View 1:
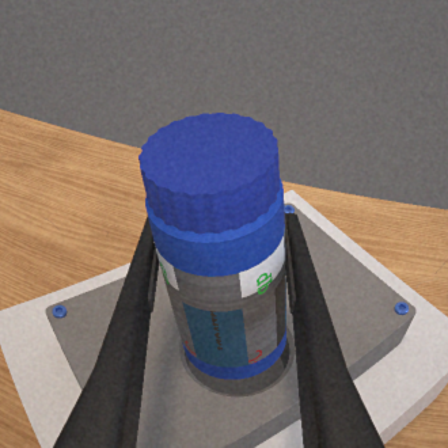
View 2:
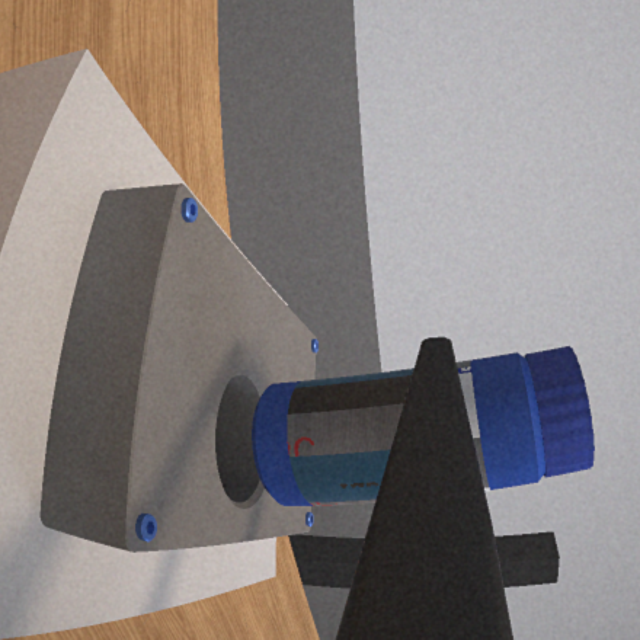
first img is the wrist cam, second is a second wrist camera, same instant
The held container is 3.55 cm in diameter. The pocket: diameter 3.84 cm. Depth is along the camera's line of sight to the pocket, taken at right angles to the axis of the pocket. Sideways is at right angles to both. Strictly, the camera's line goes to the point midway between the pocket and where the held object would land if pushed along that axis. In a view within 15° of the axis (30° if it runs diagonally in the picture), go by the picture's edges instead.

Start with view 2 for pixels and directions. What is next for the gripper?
Tilt the held container's tail end 5.3 deg toward the bottom of the picture and 3.1 deg further from the camera, pivoting on its leading end. Move the held container 1.1 mm toward the top of the picture and 2.4 mm further from the camera. Then guide it straight in.
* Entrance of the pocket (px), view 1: (237, 347)
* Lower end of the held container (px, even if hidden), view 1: (234, 339)
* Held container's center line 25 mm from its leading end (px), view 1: (228, 297)
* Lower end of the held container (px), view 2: (276, 444)
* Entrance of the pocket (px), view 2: (247, 439)
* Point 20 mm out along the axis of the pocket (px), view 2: (312, 442)
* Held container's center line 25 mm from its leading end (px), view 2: (361, 439)
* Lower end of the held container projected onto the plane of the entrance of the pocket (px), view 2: (243, 442)
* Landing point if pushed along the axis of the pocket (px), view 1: (234, 352)

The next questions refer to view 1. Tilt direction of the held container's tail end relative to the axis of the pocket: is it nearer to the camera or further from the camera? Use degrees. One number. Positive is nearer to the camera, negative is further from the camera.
-1.9

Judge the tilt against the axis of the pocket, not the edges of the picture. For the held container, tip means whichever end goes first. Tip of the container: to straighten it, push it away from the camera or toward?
Away
